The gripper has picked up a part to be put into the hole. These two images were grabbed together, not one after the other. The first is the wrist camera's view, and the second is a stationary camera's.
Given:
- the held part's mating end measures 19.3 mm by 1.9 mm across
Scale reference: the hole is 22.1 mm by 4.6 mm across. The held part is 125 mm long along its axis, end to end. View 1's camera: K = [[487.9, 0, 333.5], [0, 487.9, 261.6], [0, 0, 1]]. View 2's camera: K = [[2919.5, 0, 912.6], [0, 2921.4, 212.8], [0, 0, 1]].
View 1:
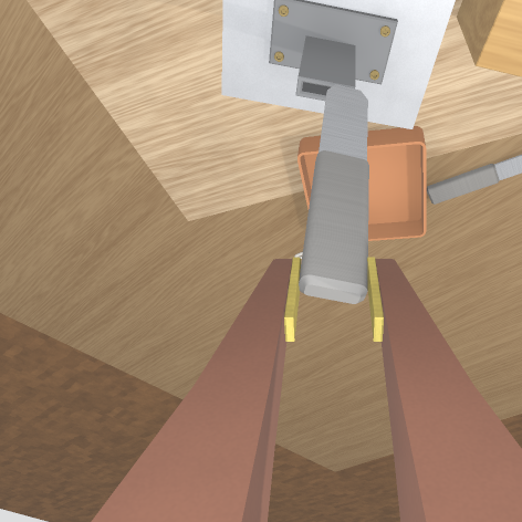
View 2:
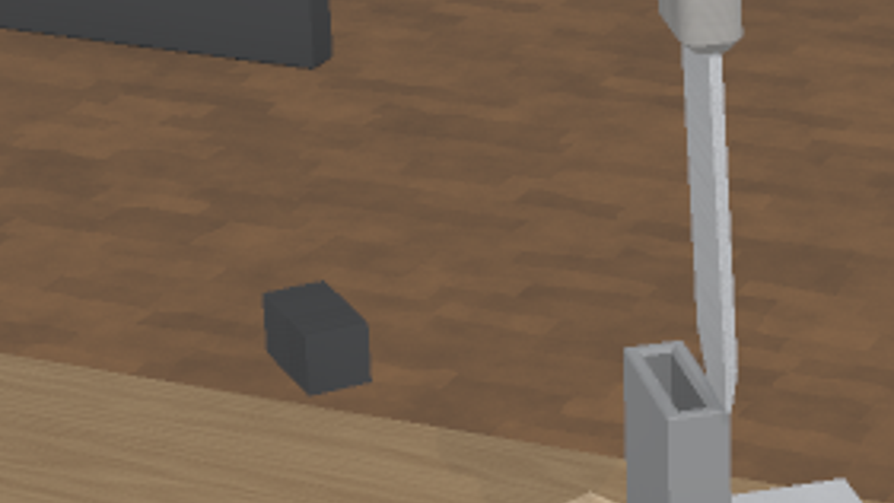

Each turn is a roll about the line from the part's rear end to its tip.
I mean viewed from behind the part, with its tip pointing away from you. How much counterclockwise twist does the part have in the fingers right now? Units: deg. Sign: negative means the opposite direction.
-13

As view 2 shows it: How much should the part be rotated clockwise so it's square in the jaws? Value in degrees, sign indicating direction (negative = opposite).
-13
